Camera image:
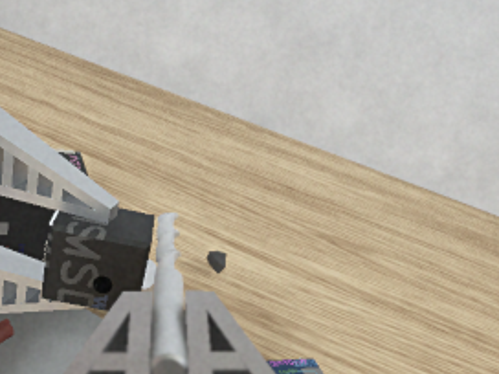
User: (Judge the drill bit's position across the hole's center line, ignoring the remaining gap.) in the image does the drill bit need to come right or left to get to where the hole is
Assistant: left

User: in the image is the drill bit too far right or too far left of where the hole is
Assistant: too far right

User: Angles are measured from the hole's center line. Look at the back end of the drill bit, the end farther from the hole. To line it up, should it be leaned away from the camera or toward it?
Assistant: Away

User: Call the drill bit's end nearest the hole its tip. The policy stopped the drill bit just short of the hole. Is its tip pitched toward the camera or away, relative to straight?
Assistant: Its tip is pitched away from the camera.

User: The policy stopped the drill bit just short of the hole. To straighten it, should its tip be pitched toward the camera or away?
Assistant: Its tip should be pitched toward the camera.

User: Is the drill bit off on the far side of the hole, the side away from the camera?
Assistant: No

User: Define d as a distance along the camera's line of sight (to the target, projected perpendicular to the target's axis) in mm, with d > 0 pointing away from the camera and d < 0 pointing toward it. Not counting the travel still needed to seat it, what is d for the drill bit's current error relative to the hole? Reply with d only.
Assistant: -21.2

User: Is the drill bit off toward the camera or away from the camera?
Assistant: toward the camera
